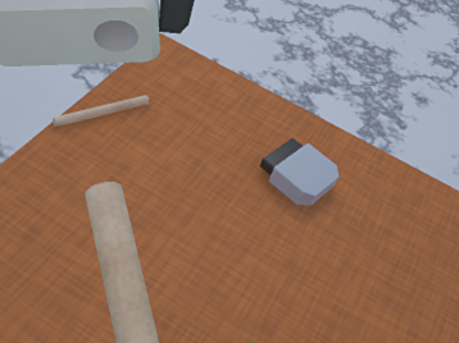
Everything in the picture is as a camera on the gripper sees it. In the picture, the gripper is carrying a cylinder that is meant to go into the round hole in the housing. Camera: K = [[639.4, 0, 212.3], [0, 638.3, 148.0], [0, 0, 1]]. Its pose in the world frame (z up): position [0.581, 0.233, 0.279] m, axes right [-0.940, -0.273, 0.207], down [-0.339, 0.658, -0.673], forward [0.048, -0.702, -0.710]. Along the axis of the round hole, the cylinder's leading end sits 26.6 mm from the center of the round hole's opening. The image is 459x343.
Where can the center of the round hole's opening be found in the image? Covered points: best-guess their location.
(116, 36)
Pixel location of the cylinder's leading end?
(102, 188)
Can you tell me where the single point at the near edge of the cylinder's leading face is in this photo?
(103, 182)
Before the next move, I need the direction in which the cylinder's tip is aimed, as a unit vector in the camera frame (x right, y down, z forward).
[-0.27, -0.88, 0.39]
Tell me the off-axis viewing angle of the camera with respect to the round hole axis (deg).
45°
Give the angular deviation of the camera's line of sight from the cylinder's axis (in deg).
68°
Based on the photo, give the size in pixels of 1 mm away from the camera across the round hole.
4.1
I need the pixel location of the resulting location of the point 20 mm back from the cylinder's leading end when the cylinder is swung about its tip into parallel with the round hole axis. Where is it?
(98, 305)
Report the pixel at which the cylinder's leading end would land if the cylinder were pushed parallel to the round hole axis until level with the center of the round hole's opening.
(107, 67)
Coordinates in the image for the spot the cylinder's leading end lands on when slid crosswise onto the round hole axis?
(113, 160)
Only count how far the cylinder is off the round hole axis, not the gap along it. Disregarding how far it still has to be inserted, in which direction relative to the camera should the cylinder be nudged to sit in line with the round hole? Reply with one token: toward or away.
toward
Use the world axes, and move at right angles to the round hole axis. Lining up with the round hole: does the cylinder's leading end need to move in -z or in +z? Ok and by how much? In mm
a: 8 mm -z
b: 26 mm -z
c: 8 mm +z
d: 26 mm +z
c
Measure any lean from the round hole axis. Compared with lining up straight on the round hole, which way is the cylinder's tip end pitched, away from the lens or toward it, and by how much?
Toward the lens, 9°
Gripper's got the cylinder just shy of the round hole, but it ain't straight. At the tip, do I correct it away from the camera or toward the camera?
Away
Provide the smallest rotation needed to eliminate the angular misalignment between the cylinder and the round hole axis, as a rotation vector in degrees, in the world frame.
[8, 1, -14]
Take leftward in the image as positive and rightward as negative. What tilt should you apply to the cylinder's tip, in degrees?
-13°
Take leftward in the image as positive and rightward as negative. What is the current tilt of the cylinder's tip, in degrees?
13°
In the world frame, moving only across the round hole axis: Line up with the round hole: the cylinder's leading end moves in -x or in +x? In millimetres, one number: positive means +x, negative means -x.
-1
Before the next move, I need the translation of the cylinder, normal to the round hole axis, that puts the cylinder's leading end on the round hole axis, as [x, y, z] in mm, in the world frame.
[-1.2, 0.6, 8.3]
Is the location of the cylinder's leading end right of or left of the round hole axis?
left
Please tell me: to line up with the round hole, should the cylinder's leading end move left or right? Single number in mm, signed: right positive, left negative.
+1
